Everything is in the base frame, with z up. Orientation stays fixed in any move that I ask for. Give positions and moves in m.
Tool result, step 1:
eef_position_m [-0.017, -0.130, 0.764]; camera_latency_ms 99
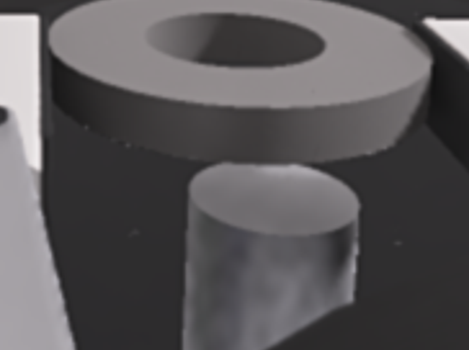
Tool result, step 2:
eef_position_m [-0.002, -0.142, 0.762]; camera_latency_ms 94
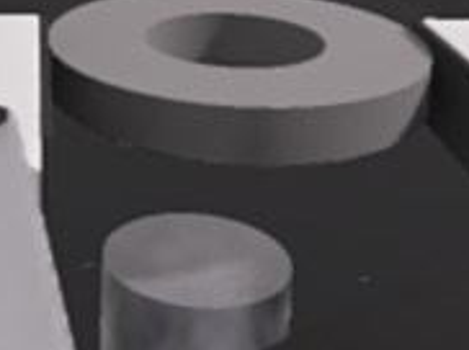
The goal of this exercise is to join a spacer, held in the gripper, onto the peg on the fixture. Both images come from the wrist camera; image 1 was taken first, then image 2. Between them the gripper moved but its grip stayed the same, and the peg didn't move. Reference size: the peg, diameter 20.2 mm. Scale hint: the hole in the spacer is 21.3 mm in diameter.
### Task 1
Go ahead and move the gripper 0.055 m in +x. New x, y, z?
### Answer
[0.053, -0.142, 0.762]
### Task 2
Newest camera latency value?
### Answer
94 ms
